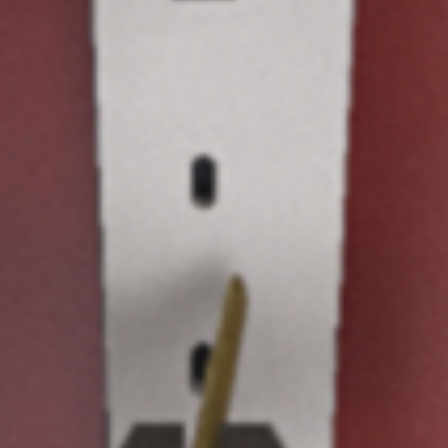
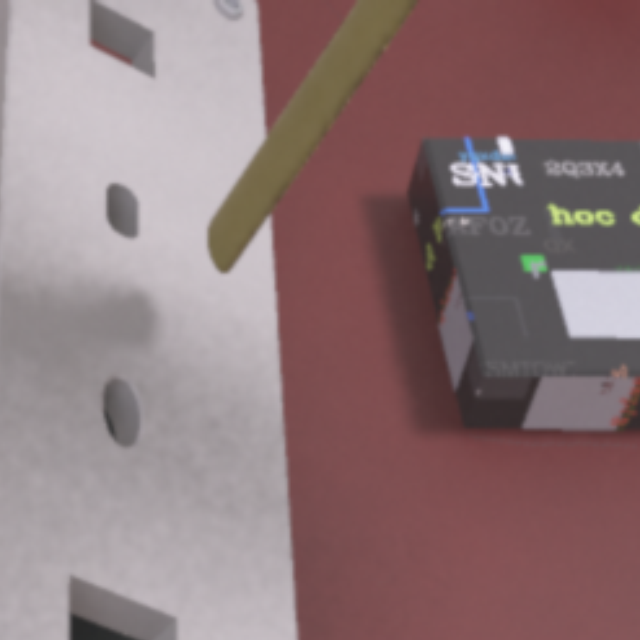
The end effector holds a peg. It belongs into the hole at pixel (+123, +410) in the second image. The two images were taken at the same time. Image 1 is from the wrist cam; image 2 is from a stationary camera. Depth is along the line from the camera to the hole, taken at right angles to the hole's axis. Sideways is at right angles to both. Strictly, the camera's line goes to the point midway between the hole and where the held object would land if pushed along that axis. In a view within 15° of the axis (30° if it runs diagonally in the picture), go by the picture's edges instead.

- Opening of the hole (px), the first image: [203, 370]
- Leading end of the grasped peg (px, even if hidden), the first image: [236, 300]
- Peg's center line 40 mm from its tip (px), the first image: [211, 427]
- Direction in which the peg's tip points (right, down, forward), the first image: [0.10, -0.42, 0.90]
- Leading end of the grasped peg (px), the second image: [219, 247]
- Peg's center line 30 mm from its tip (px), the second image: [366, 32]
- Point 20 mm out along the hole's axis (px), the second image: [231, 290]
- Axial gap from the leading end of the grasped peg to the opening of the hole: 11.7 mm
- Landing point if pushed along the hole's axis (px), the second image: [159, 315]
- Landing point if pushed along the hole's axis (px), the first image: [234, 271]
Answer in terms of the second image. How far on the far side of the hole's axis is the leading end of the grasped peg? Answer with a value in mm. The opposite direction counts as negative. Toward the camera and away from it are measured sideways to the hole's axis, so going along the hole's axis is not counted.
17.9
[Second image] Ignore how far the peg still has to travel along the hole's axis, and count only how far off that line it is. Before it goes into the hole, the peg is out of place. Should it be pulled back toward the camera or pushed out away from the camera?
Pulled back
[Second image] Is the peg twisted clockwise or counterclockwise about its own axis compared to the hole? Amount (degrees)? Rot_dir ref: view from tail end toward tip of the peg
0°
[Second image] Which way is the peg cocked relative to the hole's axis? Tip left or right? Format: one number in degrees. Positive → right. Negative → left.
6
